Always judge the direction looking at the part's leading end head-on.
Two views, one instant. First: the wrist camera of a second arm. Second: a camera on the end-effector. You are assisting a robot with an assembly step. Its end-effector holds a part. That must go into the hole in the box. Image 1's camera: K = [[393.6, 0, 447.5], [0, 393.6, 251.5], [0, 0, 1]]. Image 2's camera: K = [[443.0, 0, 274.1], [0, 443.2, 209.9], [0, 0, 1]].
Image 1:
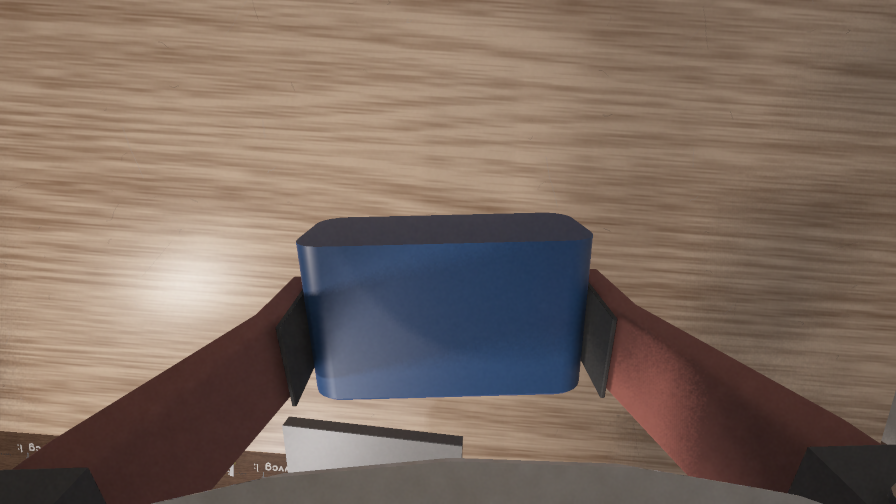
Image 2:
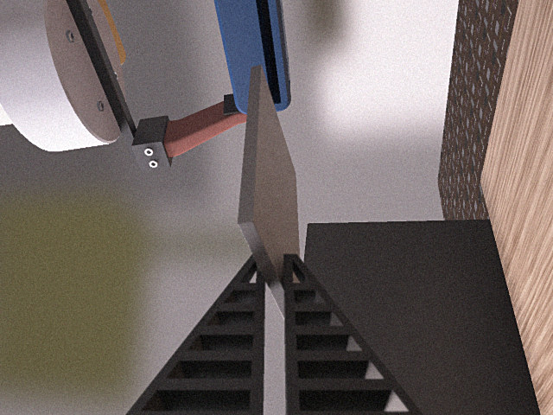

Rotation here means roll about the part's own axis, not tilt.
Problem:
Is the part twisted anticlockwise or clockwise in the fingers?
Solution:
Clockwise

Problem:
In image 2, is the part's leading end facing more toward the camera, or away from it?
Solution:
Away

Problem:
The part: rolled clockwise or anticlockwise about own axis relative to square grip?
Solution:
Clockwise
